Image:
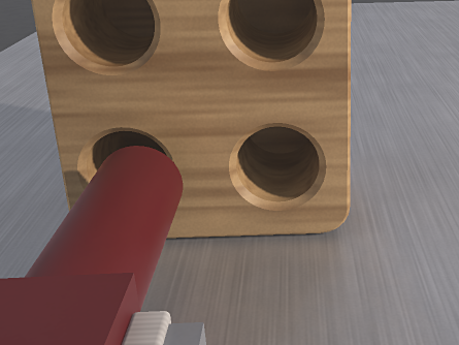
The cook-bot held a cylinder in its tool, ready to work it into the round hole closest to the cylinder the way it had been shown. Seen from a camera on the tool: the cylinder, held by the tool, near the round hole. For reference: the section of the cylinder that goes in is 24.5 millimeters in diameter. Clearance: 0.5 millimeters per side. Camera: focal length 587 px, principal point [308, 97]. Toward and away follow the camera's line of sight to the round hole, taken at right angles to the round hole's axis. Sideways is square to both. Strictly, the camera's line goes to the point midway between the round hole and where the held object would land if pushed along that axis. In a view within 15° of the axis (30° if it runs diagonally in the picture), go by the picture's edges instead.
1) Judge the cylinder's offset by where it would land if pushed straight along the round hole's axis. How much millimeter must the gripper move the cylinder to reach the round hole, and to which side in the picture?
5.0 mm to the left
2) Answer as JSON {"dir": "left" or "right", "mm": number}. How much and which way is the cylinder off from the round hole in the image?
{"dir": "right", "mm": 5.0}
